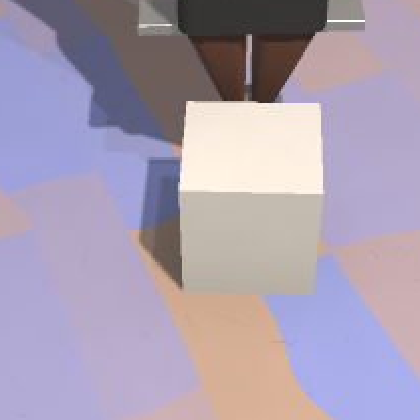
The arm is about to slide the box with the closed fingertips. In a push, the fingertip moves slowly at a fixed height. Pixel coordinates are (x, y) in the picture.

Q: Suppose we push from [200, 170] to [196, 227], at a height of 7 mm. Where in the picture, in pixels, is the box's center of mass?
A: [250, 199]

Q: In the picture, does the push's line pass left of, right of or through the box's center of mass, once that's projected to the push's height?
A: Left of it

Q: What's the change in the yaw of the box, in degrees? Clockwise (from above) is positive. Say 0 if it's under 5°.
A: -20
